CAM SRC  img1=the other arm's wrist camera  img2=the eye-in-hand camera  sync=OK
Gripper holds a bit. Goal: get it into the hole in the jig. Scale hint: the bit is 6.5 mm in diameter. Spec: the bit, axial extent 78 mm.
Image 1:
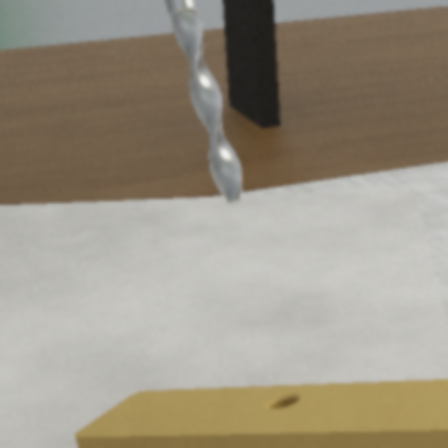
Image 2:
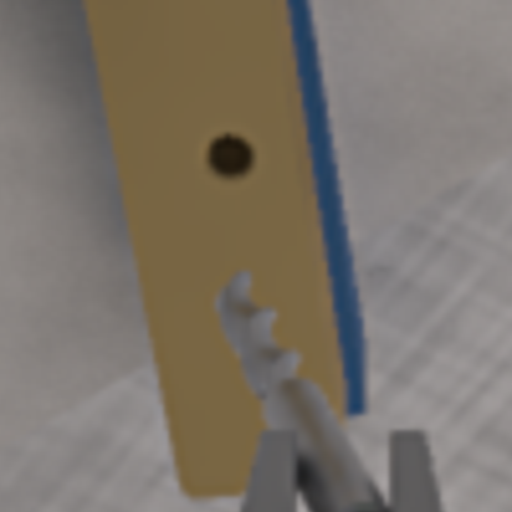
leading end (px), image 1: [234, 201]
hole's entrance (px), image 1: [282, 401]
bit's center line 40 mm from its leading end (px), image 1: [187, 26]
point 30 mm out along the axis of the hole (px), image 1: [250, 274]
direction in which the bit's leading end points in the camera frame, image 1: [0.27, 0.96, -0.06]
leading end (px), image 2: [233, 291]
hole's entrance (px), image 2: [229, 157]
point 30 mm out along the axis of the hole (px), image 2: [215, 252]
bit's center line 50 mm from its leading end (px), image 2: [305, 429]
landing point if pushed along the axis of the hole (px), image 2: [252, 141]
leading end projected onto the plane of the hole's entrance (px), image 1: [283, 395]

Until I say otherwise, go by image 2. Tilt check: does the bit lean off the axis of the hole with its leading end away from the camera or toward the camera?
away

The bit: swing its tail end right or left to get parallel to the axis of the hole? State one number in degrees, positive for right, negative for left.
-10

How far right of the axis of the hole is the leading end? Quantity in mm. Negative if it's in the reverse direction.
3.0

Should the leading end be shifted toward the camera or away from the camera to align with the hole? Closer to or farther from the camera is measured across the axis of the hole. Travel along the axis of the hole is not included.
away

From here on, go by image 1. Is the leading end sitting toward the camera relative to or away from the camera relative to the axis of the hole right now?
away

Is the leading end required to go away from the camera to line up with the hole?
no
